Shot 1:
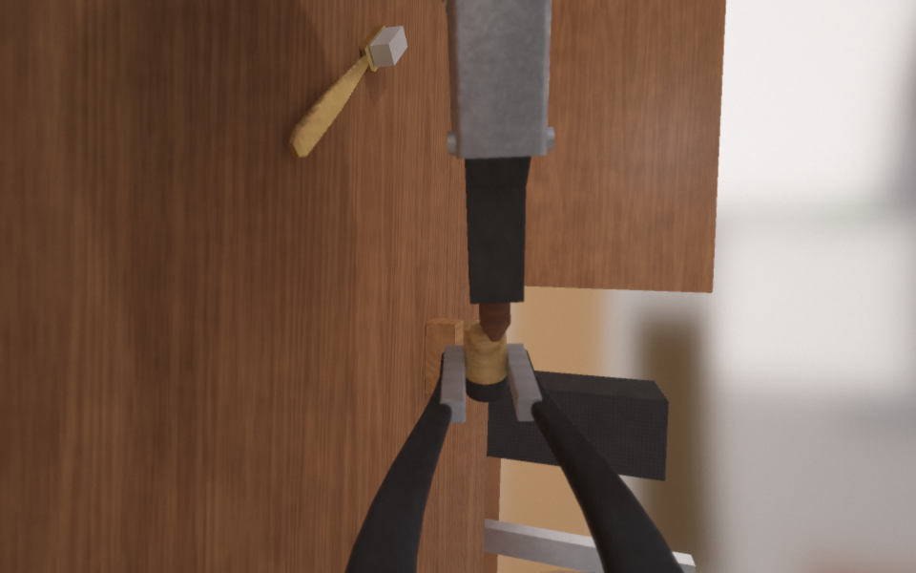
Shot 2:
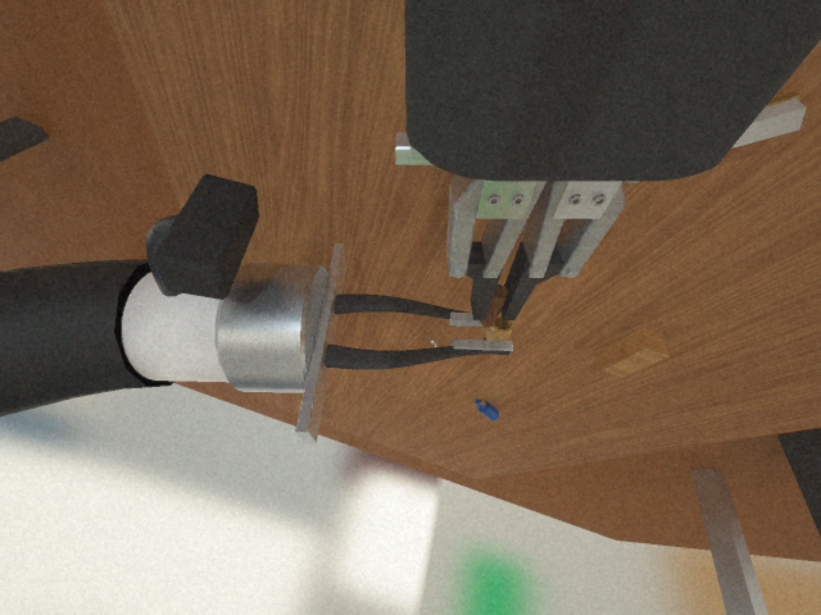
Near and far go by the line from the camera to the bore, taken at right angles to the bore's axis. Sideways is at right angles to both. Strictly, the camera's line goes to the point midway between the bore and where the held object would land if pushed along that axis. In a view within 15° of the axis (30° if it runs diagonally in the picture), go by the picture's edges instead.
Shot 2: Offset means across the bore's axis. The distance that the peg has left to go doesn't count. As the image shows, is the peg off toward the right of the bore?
No
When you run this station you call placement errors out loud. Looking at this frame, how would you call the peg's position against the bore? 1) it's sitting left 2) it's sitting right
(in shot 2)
1
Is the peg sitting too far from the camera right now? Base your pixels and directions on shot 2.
No
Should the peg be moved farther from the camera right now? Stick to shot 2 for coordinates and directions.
Yes
